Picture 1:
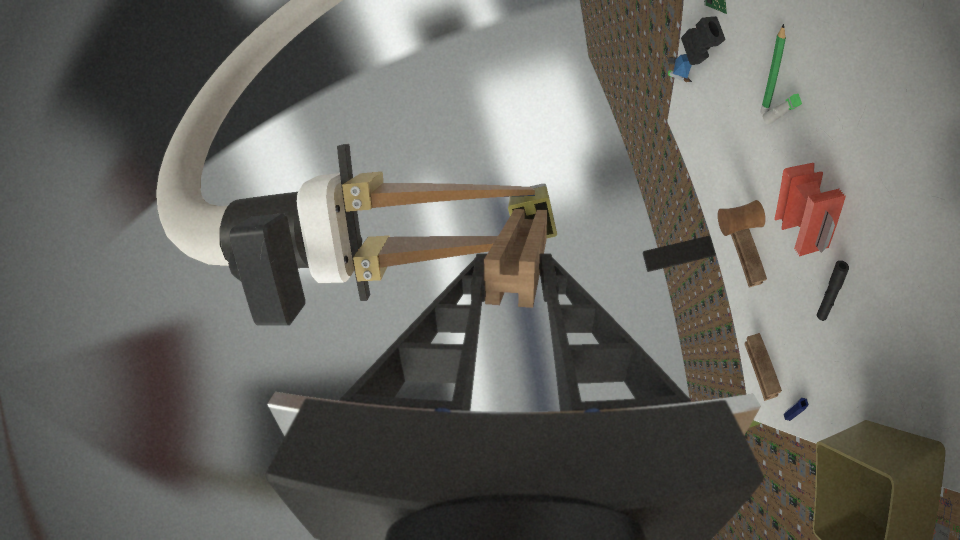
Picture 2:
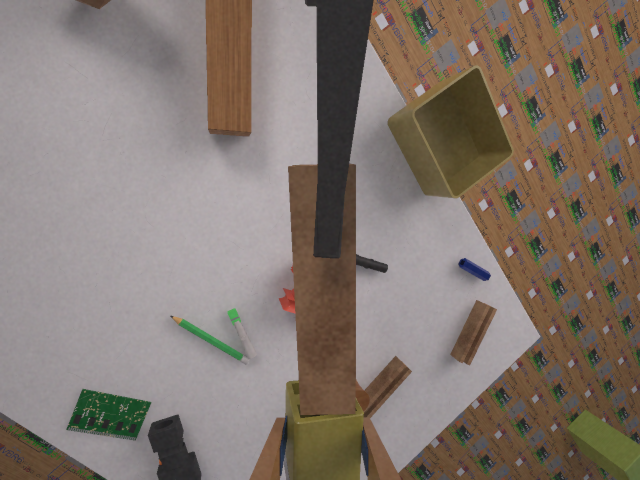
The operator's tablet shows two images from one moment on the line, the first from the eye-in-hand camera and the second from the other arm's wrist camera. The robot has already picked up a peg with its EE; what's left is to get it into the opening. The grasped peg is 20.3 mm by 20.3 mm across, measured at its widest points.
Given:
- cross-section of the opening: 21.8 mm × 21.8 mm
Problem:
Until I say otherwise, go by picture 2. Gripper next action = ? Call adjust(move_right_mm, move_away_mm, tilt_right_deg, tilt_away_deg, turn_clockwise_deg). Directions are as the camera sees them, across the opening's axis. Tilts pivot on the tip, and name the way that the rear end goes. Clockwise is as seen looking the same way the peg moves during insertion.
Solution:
adjust(-2.0, 1.5, 3, 6, -14)
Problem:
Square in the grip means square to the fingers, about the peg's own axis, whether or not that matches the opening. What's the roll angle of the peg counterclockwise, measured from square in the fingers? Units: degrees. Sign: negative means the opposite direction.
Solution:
0
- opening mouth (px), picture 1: [533, 221]
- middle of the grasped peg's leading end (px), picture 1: [530, 225]
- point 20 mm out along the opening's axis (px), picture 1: [533, 232]
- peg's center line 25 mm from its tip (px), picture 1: [526, 237]
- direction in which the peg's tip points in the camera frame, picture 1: [0.22, -0.36, 0.91]
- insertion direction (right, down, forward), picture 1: [0.11, -0.42, 0.90]
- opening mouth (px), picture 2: [322, 396]
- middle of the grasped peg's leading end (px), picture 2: [327, 394]
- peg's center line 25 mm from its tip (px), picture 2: [326, 338]
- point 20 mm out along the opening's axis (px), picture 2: [324, 349]
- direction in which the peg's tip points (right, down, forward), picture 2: [0.03, 0.97, 0.25]
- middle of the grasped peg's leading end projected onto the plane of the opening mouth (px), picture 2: [327, 399]
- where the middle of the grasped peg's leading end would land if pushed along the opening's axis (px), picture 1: [530, 224]
